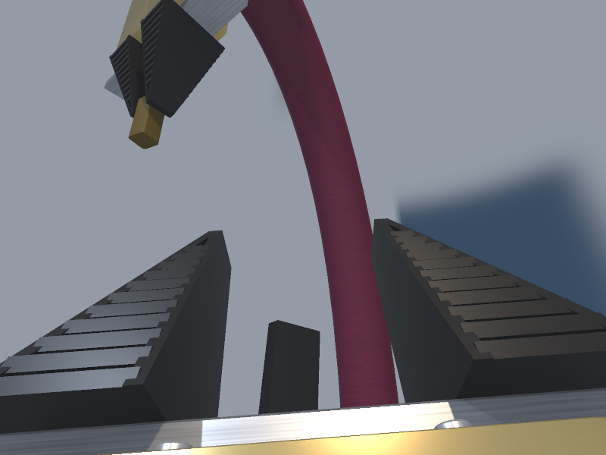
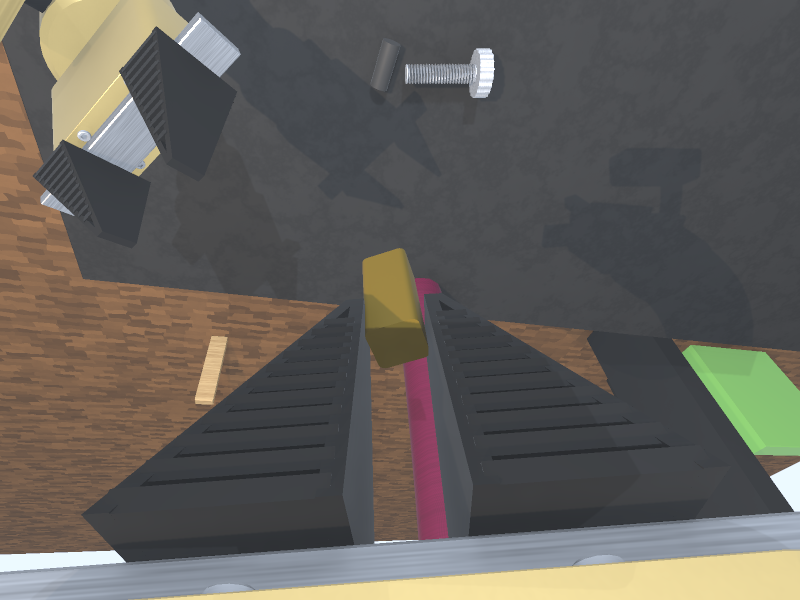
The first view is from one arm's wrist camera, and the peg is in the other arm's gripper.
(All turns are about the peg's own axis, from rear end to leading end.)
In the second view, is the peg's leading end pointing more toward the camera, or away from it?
Away
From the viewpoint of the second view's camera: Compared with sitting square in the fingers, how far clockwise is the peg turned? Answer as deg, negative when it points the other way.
-14
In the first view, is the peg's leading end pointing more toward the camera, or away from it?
Toward
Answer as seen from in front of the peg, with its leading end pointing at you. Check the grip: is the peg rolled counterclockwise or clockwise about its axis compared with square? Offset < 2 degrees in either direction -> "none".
Clockwise
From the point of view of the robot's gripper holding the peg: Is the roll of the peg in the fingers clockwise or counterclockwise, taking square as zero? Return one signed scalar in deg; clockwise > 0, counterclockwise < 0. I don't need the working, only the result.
-14
